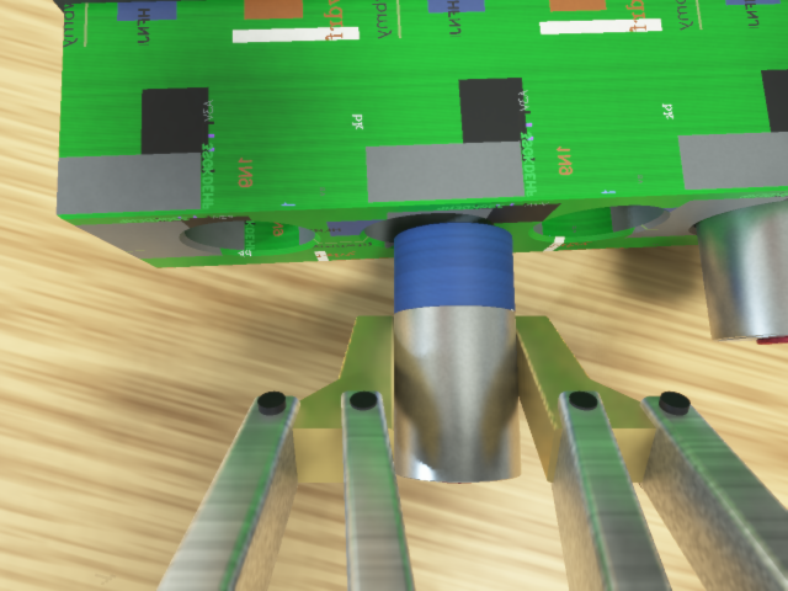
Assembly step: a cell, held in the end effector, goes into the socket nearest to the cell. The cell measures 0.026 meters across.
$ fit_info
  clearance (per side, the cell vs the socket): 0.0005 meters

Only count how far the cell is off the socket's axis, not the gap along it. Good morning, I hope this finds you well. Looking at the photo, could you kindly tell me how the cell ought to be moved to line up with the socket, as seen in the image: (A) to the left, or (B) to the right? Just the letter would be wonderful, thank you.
A

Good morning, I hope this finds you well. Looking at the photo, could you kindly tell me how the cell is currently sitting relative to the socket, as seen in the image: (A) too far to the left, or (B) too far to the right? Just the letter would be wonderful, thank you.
B

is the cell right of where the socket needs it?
yes

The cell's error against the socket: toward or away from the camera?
Away

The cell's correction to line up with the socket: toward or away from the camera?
Toward

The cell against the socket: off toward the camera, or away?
away

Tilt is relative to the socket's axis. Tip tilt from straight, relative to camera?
2° away from the camera.

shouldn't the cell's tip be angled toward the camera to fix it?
yes

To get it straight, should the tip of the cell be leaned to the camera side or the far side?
Lean it 2° to the camera side.

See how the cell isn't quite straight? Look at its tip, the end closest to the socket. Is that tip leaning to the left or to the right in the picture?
Right

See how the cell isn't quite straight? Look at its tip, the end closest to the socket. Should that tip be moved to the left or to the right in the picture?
Left

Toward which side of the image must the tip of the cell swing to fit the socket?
Left
